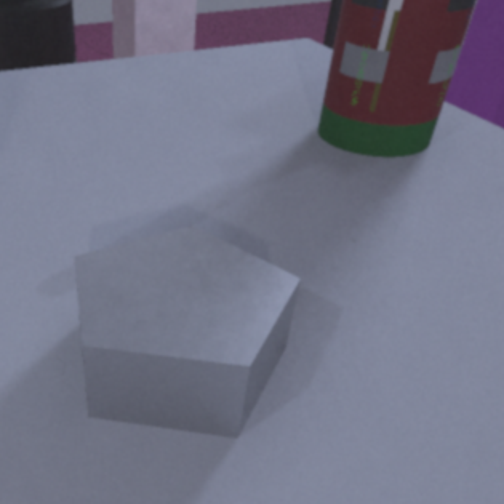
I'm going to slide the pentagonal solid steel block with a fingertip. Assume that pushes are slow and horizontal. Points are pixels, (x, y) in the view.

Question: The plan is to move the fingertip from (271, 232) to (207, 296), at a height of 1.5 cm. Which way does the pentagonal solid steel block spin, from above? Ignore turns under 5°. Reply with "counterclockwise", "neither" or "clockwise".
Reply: neither
